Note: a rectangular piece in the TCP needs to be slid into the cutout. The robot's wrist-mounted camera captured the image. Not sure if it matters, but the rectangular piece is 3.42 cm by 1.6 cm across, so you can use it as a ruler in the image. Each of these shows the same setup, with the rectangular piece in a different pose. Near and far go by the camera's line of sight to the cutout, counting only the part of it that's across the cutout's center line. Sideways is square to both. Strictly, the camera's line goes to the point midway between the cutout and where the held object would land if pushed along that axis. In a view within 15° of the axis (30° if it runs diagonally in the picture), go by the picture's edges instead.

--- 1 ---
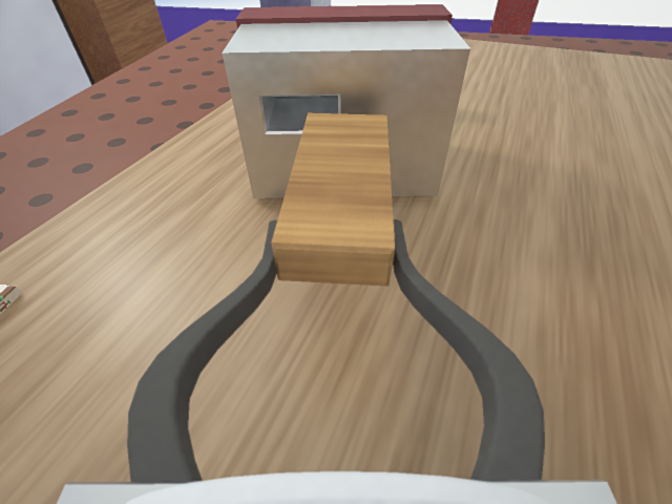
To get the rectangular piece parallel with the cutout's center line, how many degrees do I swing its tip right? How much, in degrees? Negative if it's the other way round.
-4

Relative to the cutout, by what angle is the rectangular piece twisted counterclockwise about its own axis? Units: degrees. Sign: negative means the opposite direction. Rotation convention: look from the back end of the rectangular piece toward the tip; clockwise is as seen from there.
-1

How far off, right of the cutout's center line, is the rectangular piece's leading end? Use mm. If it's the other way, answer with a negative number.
+21.3
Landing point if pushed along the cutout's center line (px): (346, 117)
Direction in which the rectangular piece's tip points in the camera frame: [0.07, -0.71, 0.70]

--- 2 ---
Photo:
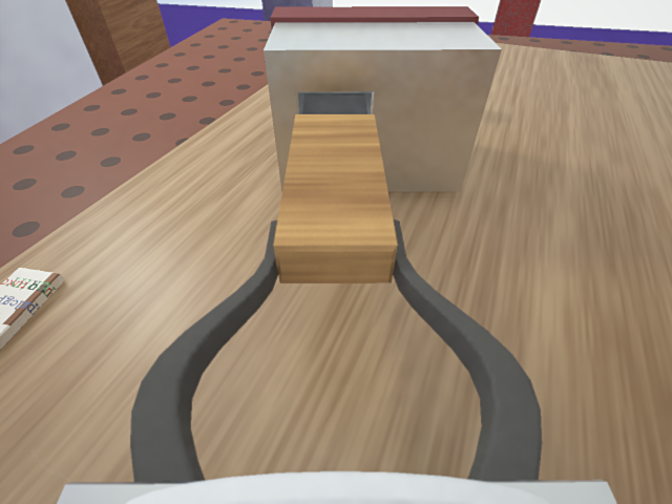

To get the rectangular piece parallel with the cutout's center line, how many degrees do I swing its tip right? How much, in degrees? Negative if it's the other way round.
0

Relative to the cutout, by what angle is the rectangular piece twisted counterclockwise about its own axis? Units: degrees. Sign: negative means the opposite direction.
0

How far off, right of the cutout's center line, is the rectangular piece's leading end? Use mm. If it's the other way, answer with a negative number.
0.0
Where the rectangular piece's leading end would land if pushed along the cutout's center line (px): (334, 111)
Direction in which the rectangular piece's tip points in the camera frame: [0.00, -0.71, 0.71]

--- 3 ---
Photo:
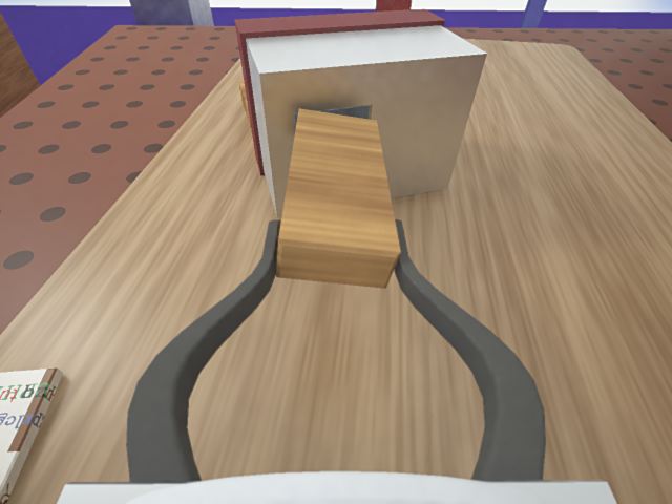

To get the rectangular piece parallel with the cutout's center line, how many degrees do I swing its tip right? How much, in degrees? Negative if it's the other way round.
-14

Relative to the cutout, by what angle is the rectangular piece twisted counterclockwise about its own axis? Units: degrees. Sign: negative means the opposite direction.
-8
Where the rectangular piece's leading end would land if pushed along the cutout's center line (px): (331, 123)
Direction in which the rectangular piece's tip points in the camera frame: [0.00, -0.71, 0.71]

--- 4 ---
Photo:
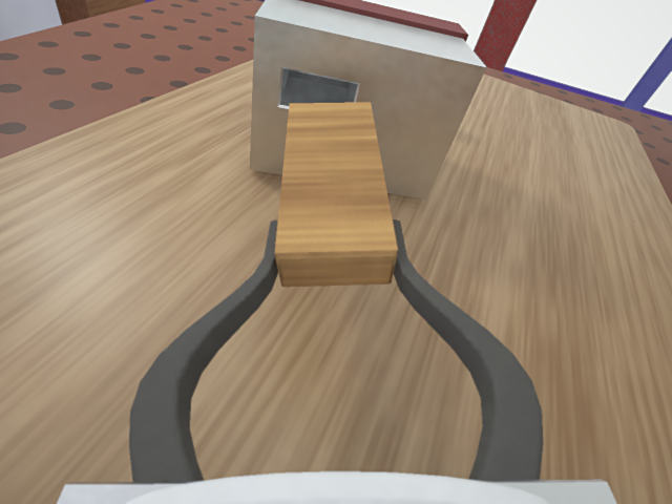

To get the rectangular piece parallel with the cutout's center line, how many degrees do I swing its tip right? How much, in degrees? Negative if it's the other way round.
+3

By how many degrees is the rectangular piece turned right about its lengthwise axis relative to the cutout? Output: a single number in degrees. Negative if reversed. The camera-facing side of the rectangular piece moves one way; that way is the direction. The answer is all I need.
-11

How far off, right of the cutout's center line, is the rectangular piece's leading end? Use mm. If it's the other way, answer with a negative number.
+6.4
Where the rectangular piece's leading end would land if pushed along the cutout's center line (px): (331, 98)
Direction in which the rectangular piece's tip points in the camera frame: [-0.03, -0.77, 0.64]

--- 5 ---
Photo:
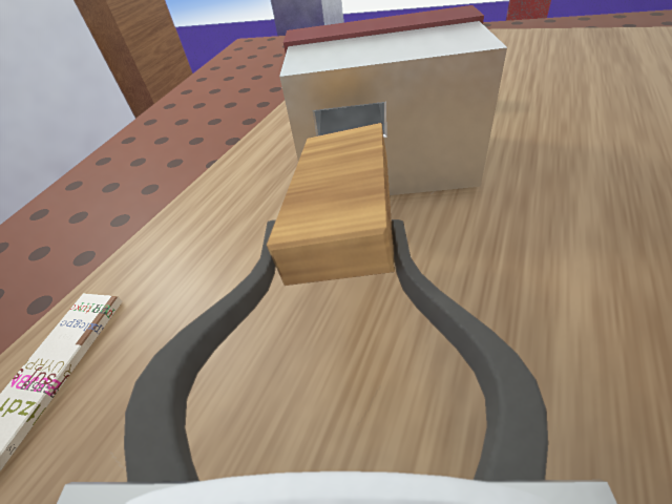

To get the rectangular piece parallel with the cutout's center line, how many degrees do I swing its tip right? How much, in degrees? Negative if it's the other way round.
-4

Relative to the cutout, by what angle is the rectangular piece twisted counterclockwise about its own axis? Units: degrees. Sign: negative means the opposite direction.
+7

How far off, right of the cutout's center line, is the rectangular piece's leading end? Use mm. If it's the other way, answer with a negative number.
-2.1
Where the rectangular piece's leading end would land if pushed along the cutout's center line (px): (346, 121)
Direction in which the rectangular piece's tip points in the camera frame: [0.08, -0.61, 0.79]
